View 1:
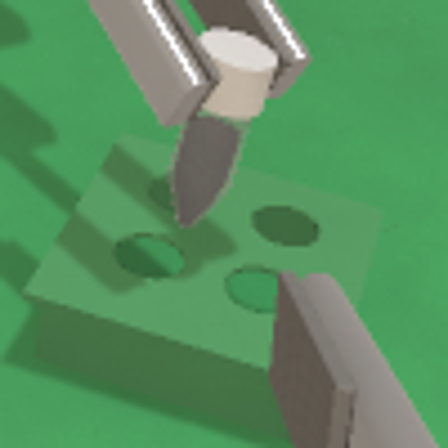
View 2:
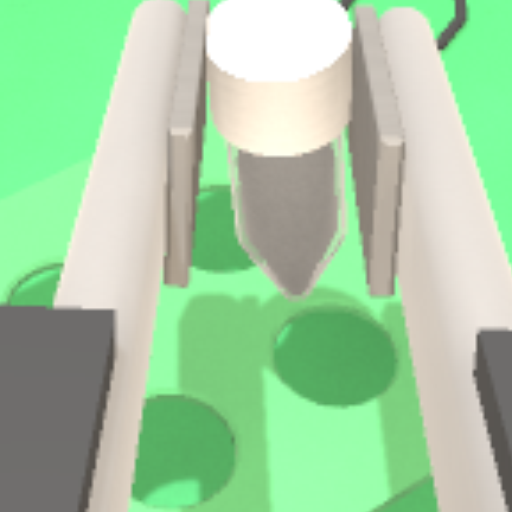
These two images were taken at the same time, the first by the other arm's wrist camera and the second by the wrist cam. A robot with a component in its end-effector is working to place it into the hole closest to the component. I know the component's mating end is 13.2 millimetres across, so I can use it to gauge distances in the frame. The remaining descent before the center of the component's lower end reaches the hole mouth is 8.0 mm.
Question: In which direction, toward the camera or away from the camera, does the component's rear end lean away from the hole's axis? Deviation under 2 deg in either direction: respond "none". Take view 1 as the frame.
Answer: away

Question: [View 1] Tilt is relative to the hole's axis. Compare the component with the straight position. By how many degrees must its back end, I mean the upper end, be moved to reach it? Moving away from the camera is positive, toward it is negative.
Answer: -3°

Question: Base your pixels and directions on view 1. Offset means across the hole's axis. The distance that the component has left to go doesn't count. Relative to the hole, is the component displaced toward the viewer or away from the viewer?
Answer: Away from the viewer

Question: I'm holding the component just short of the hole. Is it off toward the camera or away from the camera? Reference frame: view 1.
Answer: It's off away from the camera.

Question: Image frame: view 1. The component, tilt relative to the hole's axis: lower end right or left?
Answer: left

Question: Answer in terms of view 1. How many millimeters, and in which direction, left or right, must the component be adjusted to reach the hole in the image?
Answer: 6 mm, left

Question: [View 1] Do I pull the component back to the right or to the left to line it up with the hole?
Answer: left
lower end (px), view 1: [184, 224]
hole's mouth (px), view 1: [150, 253]
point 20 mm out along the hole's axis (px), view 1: [164, 177]
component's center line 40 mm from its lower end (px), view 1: [235, 61]
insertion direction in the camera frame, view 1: [-0.06, 0.75, 0.65]
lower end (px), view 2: [296, 291]
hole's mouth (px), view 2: [335, 351]
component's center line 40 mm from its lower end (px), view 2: [277, 50]
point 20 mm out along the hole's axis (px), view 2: [347, 249]
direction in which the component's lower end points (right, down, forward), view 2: [0.11, 0.75, 0.65]
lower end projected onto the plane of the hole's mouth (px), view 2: [293, 330]
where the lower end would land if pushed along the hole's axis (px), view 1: [178, 254]

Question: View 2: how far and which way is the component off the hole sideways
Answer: 6 mm left

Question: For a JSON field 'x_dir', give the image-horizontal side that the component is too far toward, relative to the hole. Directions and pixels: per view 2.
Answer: left
